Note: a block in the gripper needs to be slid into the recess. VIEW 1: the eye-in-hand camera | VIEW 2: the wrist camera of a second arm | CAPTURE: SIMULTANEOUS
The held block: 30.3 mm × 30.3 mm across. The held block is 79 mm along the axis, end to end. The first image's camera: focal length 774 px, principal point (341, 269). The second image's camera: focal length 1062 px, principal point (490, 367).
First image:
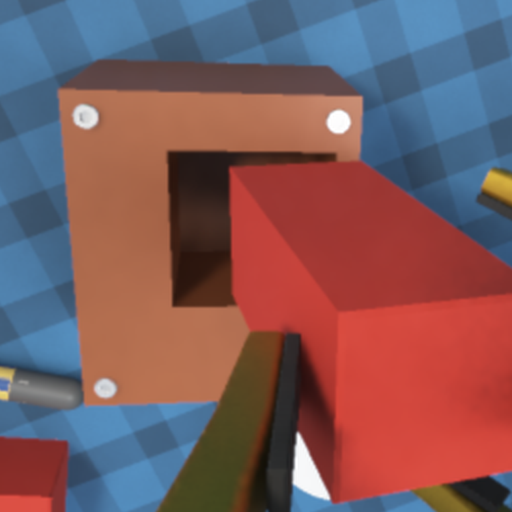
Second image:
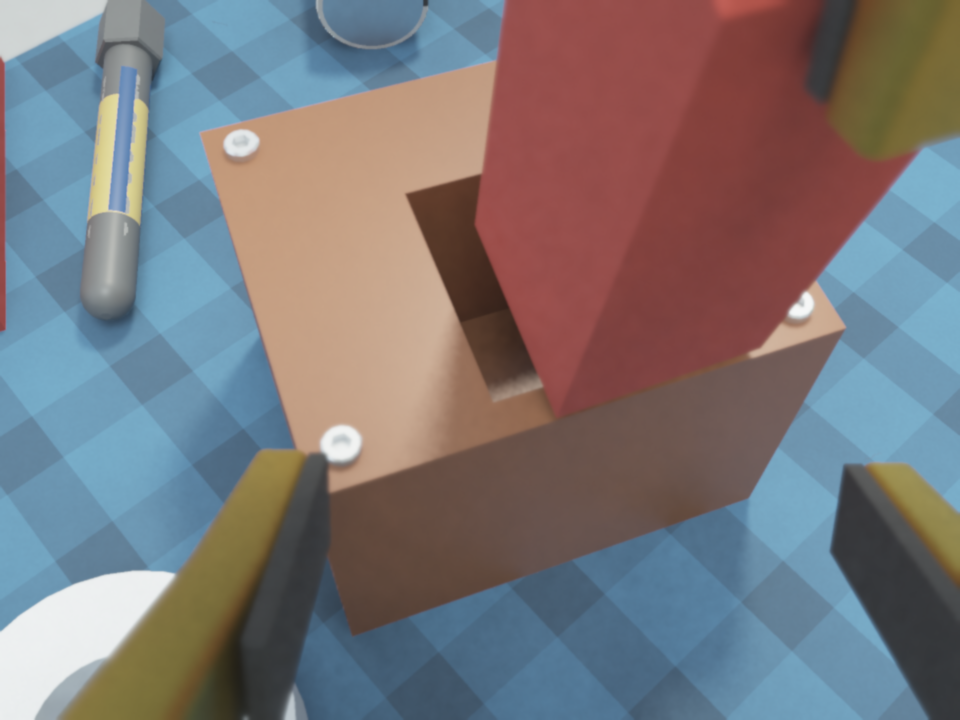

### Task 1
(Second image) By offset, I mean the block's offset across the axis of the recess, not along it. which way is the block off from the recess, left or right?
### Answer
right

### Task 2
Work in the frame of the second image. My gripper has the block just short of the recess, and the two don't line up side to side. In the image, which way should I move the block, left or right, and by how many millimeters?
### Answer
Left, 7.0 mm

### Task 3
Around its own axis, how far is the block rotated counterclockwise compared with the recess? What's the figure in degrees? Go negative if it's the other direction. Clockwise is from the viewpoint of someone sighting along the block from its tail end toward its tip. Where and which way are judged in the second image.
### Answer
1

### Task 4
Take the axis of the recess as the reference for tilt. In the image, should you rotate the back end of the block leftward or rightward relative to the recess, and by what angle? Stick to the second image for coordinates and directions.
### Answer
Leftward, 5°

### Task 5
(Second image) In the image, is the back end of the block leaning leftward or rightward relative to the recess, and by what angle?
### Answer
Rightward, 5°

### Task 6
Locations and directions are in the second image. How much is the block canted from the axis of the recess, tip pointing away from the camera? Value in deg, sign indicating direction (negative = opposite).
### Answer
9

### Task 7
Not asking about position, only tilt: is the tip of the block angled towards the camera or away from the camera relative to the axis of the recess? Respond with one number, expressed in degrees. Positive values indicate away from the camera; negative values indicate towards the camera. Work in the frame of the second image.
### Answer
9

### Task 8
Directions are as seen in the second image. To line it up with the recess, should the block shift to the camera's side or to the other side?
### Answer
the other side
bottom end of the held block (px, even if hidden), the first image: (295, 227)
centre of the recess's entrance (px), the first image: (252, 231)
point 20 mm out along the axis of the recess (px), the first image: (256, 261)
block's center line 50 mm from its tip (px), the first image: (369, 316)
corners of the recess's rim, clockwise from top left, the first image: (166, 150), (337, 152), (330, 305), (172, 307)
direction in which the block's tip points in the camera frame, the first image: [-0.31, -0.36, 0.88]
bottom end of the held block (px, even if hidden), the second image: (614, 288)
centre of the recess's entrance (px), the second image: (570, 256)
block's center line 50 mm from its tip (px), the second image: (713, 57)
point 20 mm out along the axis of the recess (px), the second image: (584, 162)
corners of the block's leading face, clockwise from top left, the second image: (482, 230), (665, 176), (750, 347), (559, 412)
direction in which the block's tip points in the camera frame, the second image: [-0.08, 0.37, 0.93]
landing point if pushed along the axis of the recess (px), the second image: (611, 303)
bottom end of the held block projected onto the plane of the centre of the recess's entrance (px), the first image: (294, 222)
